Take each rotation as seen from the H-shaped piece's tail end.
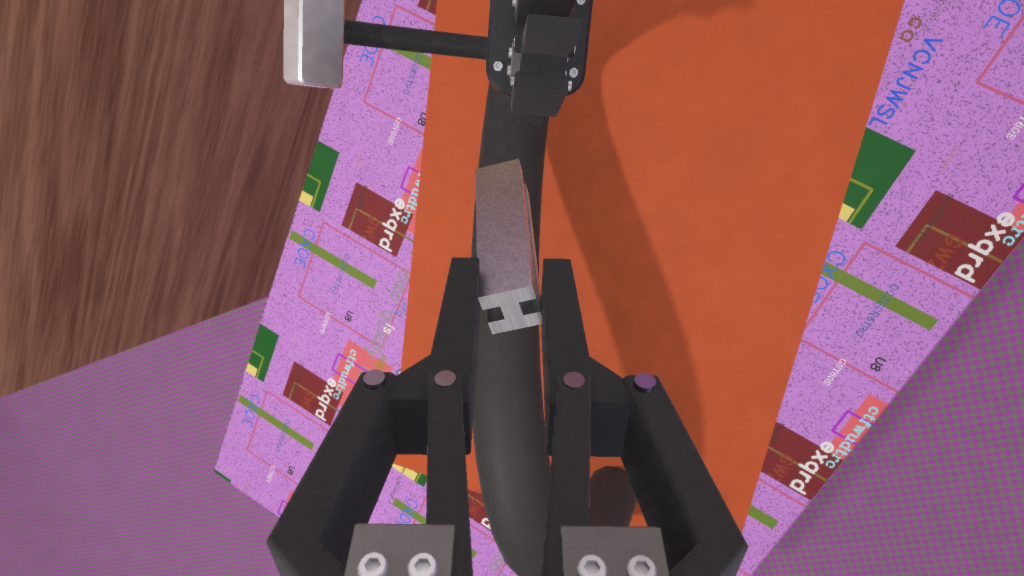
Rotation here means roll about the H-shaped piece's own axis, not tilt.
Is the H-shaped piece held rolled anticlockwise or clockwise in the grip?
Anticlockwise

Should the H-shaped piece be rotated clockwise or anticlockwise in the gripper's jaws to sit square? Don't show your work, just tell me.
Clockwise
